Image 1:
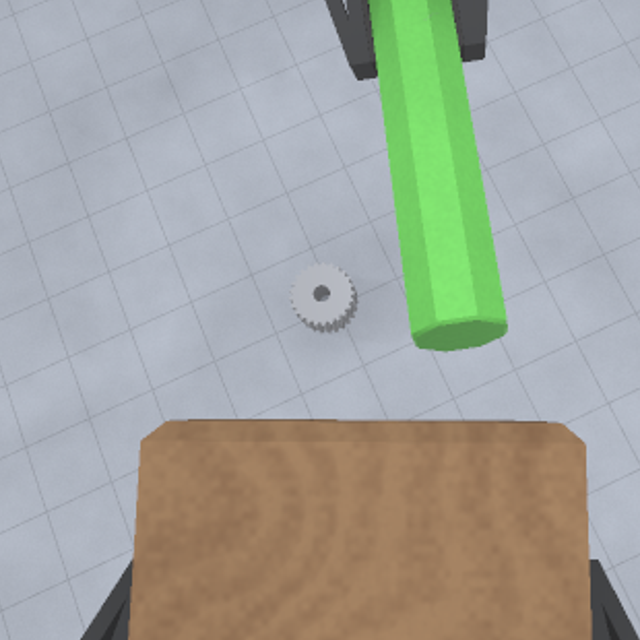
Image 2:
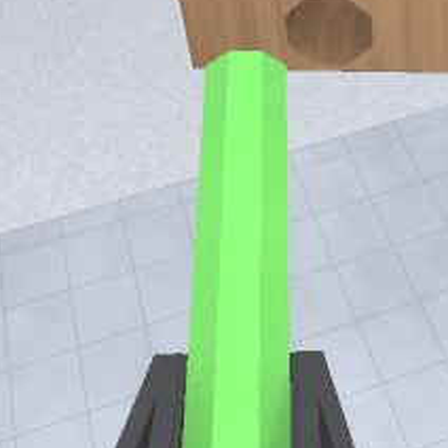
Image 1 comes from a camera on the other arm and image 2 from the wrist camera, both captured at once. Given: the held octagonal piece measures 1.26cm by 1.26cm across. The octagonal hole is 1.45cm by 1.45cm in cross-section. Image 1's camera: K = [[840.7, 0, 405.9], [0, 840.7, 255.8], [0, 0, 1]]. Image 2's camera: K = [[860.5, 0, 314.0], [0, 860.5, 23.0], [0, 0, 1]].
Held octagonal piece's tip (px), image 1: (460, 336)
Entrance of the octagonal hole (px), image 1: (367, 420)
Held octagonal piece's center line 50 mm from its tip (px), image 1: (414, 32)
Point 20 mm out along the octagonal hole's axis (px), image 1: (369, 268)
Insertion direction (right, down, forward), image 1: [-0.01, 0.98, -0.18]
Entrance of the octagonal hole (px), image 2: (329, 30)
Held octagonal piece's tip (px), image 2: (246, 73)
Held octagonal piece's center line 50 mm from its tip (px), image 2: (238, 404)
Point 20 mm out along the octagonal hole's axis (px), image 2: (316, 113)
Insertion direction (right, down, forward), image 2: [0.11, -0.61, 0.78]
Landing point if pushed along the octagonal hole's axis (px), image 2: (257, 30)
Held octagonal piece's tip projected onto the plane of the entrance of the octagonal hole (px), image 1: (461, 421)
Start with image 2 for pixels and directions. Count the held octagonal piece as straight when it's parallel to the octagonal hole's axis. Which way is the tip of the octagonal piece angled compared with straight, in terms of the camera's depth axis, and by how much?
Toward the camera, 11°
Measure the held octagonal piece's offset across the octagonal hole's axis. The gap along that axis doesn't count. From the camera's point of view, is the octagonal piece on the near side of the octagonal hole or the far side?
The far side.
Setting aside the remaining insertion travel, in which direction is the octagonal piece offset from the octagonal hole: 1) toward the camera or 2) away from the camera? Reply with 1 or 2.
2
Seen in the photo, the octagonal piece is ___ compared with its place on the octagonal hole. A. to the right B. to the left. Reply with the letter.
B
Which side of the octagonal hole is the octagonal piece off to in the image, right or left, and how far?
Left, 11.8 mm
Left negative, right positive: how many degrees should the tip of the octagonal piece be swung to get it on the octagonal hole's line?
10°
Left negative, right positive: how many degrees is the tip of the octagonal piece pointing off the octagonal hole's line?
-10°
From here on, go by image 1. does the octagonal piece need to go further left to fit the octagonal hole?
yes
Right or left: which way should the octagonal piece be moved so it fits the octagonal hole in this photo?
left
